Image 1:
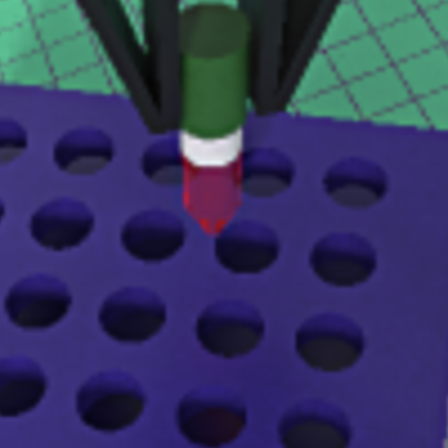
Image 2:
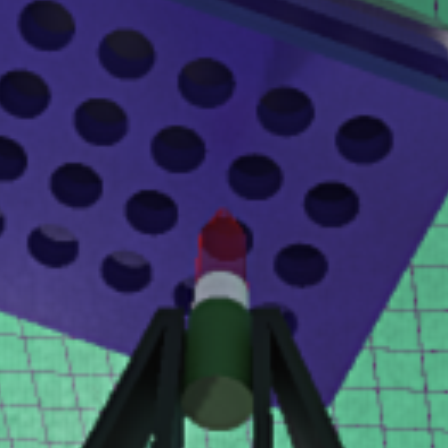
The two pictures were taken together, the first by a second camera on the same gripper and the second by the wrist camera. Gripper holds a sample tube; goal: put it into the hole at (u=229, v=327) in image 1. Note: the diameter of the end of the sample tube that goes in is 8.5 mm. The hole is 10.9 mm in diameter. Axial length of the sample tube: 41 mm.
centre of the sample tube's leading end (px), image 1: [212, 229]
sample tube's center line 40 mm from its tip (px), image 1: [209, 36]
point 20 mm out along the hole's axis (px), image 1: [226, 254]
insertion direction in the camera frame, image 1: [0.07, 0.47, 0.88]
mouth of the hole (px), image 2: [226, 239]
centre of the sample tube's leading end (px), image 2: [223, 212]
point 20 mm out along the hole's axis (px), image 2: [220, 317]
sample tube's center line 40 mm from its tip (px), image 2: [218, 397]
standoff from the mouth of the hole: 0.009 m
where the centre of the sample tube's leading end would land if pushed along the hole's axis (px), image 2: [225, 183]
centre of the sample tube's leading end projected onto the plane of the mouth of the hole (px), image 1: [215, 261]

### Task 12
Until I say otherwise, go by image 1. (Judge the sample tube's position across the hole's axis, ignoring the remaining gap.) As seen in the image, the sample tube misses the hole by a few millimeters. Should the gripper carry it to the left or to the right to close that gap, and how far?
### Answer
To the right, 2 mm

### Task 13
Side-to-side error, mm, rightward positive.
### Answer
-2 mm

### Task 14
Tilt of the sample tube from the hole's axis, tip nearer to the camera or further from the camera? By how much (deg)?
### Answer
nearer, 1°

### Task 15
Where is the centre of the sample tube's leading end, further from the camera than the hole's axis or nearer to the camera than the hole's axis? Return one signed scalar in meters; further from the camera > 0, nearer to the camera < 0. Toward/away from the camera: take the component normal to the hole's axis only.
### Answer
0.013

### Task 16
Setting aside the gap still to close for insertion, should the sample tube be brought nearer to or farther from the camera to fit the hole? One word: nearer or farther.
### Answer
nearer

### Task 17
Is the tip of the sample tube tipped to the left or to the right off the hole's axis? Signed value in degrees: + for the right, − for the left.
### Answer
-2
